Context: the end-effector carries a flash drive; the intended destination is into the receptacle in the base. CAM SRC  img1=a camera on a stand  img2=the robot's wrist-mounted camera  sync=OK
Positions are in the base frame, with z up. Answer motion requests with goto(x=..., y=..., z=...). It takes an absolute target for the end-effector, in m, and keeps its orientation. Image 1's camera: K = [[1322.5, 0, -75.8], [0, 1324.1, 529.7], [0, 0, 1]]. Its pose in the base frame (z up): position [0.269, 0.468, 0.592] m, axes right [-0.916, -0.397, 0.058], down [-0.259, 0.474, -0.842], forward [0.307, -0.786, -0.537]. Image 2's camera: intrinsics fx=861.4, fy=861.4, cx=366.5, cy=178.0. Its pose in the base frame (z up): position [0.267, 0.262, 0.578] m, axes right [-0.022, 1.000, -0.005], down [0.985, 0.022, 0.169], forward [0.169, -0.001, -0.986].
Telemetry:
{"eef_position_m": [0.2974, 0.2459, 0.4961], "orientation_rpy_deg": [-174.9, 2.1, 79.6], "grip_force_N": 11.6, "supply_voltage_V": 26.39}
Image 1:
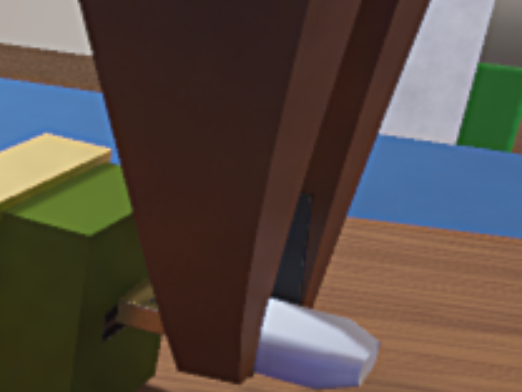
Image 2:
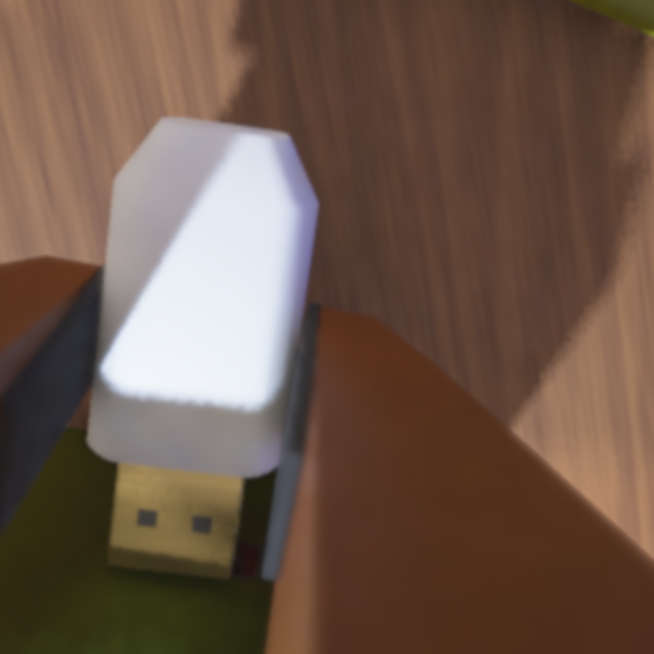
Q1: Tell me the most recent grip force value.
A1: 11.6 N
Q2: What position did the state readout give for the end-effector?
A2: [0.2974, 0.2459, 0.4961]
